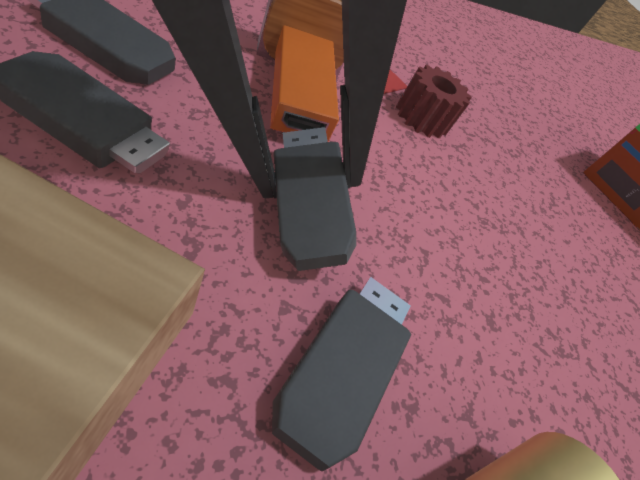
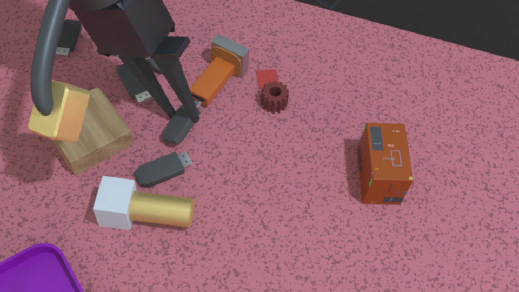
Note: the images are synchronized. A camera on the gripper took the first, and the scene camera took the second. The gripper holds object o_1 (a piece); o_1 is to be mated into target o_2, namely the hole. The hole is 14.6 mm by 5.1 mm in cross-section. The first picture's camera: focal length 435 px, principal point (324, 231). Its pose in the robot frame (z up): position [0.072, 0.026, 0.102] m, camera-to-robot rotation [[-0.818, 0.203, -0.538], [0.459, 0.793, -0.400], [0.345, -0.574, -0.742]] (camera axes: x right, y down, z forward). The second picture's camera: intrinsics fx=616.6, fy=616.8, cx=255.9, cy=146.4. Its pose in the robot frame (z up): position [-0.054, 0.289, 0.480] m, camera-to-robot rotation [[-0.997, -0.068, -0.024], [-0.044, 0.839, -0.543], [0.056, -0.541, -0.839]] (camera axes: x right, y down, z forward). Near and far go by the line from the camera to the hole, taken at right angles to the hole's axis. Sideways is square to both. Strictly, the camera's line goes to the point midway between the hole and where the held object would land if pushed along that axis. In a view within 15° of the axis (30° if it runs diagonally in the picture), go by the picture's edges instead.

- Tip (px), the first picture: (304, 134)
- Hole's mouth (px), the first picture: (304, 124)
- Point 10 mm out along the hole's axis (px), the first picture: (304, 144)
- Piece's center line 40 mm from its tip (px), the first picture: (317, 233)
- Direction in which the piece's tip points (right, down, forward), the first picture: [-0.12, -0.82, 0.57]
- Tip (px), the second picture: (195, 101)
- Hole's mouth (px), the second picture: (198, 98)
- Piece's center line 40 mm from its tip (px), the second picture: (174, 133)
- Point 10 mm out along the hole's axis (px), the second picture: (192, 105)
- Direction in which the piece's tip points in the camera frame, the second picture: [0.41, -0.76, 0.51]
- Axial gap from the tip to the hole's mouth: 5 mm
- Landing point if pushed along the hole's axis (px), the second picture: (198, 98)
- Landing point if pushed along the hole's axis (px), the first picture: (304, 124)
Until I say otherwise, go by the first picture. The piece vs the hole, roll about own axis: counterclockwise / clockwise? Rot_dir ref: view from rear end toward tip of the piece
Counterclockwise
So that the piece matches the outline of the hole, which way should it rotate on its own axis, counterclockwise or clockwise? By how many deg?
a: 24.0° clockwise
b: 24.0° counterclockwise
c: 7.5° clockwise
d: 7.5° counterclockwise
a
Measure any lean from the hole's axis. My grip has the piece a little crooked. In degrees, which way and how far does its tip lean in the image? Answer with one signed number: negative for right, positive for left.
5.3°
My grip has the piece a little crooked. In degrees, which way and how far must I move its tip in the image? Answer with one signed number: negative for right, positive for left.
-5.3°
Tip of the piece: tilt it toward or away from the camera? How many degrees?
Away, 2.2°
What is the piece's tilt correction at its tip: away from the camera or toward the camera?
The tip needs 2.2° away from the camera.
